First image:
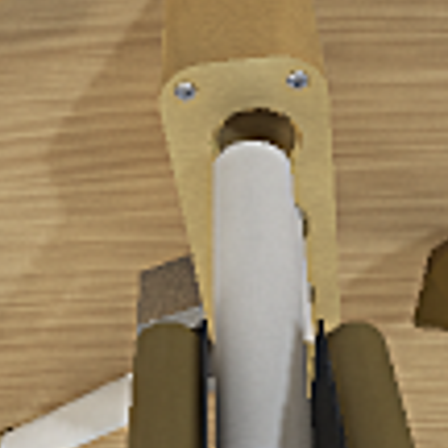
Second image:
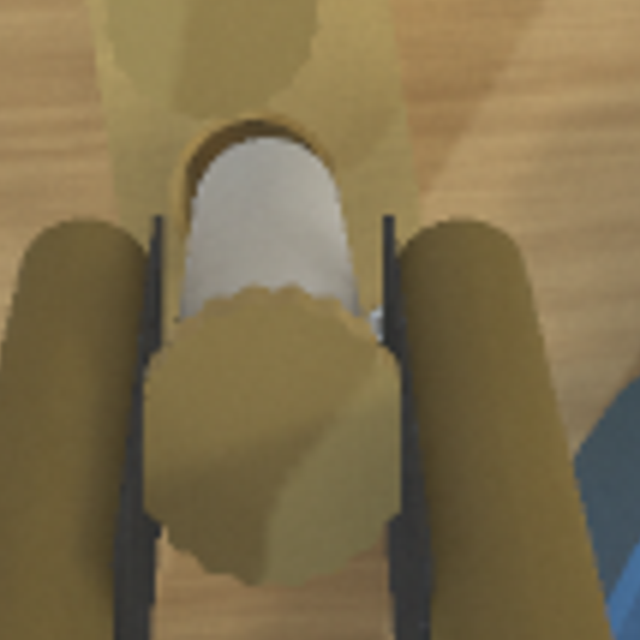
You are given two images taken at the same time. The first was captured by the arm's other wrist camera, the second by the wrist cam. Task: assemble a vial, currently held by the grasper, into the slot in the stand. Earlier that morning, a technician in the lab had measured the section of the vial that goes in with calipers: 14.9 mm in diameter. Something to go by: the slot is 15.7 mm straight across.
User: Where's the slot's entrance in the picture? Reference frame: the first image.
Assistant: [256, 143]
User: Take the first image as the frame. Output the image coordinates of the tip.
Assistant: [251, 167]
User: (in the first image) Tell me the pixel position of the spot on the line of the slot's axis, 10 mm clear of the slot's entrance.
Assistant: [259, 178]
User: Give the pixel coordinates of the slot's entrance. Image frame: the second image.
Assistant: [254, 195]
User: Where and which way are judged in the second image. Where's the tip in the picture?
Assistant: [267, 208]
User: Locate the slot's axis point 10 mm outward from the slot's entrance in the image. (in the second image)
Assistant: [254, 215]
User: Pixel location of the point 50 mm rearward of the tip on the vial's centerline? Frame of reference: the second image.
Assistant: [270, 343]
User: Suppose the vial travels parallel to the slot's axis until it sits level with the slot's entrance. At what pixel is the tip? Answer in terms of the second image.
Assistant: [267, 195]
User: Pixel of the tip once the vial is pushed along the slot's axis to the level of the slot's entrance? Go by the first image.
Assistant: [250, 143]
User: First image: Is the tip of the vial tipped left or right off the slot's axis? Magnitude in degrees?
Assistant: 0°
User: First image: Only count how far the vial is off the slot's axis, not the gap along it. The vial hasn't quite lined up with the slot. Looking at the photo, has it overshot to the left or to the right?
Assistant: It has overshot to the left.
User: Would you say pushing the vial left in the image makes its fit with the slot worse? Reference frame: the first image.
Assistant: Yes
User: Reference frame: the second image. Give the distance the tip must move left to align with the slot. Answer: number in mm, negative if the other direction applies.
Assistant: 1
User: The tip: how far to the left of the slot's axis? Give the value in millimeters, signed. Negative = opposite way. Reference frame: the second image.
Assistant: -1
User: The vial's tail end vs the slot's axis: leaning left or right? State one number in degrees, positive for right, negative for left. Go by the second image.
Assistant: 0
